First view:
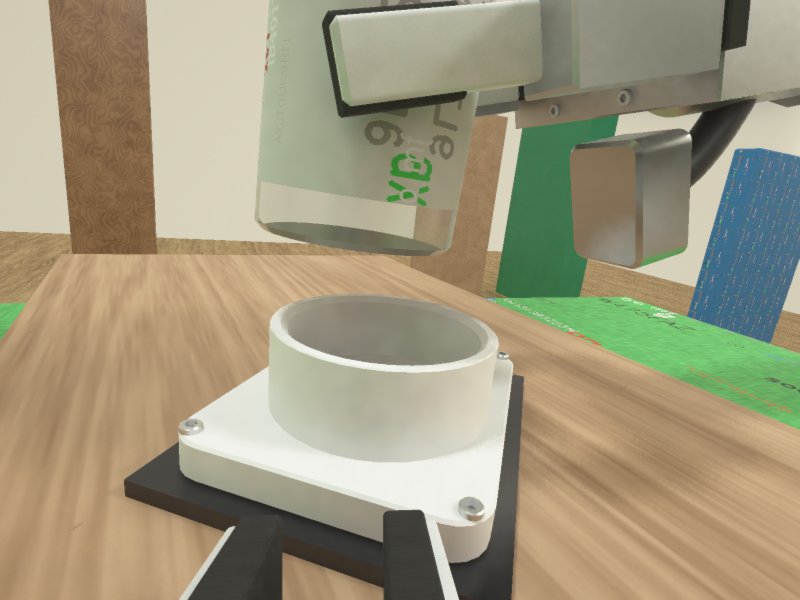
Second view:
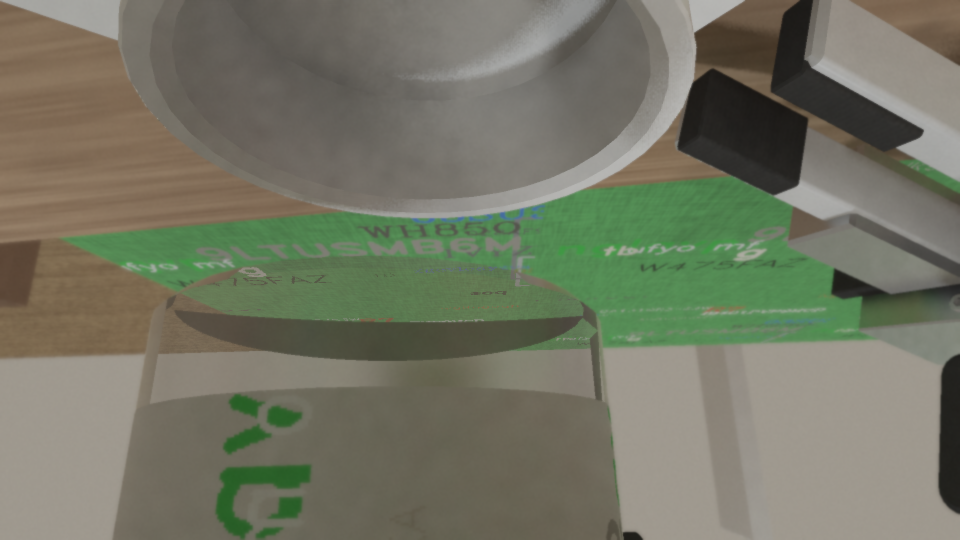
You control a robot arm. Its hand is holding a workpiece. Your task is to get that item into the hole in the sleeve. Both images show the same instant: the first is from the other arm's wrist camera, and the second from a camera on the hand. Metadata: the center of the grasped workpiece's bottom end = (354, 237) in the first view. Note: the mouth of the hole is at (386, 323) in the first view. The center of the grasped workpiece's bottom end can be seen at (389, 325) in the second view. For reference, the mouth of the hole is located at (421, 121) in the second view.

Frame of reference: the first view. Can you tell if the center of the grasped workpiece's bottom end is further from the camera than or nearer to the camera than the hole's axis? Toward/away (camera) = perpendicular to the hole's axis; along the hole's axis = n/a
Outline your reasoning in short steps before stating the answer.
The first view: leading end at (354, 237), hole at (386, 323)
The second view: leading end at (389, 325), hole at (421, 121)
Let g be the gap along the axis, d the offset away from the first view's camera, and s the offset to the right in the first view
s ≈ -12.3 mm
In the first view it looks 25.7 mm out along the axis: 0.95 g + 0.31 d + 0.01 s = 25.7
In the second view it looks -4.5 mm across the axis (right is positive): -0.98 d + 0.21 s = -4.5
Solving: g = 26.5 mm, d = 2.0 mm
Answer: Further
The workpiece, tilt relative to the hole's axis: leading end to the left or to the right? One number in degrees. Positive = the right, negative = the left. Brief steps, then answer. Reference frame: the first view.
Leading end at (354, 237)
30 mm back along its center line: (367, 136)
If it were straight, that would be at (362, 135)
The difference has a component of 5.2 px to the right
At about 3.42 px/mm, that's 5.2 / 3.42 = 1.5 mm
Its rear end leans asin(1.5 / 30) = 3° that way, so its leading end points to the left
Answer: -3
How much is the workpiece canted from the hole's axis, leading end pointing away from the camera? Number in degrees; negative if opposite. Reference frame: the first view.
-1
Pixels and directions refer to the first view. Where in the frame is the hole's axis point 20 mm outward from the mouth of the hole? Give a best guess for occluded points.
(392, 262)
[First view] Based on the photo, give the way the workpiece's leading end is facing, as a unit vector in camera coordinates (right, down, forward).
[-0.15, 0.96, 0.24]
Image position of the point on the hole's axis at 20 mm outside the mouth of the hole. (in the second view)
(420, 257)
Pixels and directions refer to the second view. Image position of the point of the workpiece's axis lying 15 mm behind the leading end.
(386, 432)
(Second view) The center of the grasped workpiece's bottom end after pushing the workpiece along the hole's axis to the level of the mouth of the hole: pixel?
(392, 160)
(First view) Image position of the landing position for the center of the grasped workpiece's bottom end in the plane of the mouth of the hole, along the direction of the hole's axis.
(348, 318)
